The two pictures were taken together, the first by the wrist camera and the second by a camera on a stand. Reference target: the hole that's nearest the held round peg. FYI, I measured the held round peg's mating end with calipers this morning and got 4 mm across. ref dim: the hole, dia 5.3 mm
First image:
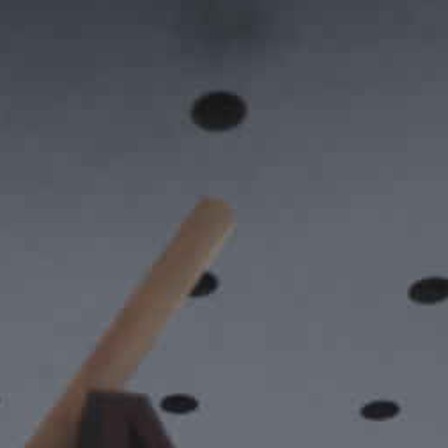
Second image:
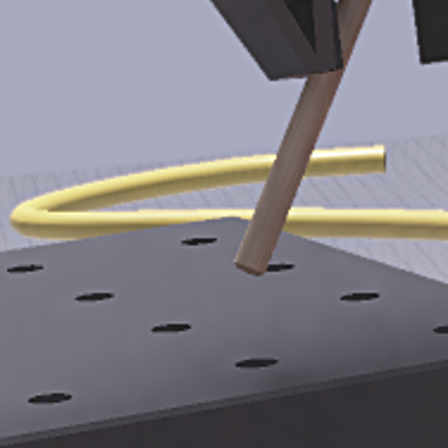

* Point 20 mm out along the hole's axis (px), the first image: (219, 288)
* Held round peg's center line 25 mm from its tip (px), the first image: (76, 414)

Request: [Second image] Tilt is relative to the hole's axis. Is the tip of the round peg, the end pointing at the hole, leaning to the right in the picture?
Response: No
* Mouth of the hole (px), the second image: (256, 363)
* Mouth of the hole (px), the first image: (218, 112)
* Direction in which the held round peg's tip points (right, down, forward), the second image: [-0.37, 0.92, -0.14]

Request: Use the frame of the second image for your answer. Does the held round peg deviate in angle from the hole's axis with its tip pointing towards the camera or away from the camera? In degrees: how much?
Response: Towards, 12°

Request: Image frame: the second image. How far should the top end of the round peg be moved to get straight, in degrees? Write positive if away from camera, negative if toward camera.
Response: -12°
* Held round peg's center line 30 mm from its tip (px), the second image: (338, 43)
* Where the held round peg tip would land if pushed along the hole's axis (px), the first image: (218, 115)

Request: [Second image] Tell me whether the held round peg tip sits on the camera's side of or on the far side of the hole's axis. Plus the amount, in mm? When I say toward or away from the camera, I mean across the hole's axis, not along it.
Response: 0 mm

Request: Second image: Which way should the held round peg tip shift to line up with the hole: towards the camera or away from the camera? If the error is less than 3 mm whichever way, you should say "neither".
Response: neither
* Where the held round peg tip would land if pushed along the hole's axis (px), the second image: (254, 362)
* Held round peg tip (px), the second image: (247, 272)
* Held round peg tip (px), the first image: (219, 209)
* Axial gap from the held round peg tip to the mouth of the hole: 11 mm
